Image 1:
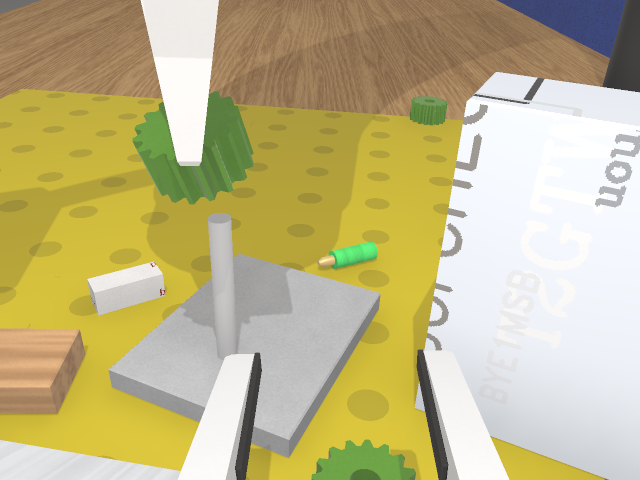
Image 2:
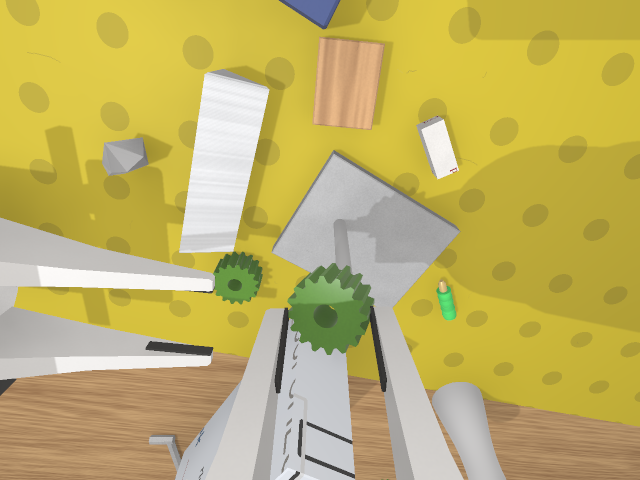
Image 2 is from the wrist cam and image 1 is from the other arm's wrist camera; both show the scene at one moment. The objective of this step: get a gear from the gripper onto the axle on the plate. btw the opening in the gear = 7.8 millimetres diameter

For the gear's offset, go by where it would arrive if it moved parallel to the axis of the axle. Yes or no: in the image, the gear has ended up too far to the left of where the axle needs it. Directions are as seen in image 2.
Yes

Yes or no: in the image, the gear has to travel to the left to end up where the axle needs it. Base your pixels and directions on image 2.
No

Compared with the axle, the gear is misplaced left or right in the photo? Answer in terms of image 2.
Left

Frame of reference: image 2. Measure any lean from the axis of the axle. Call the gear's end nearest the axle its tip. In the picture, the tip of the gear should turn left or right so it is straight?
left

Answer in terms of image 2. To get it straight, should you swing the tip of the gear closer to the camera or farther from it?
closer

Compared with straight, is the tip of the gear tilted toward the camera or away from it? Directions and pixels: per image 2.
The tip is tilted 16° away from the camera.

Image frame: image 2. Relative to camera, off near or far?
Near
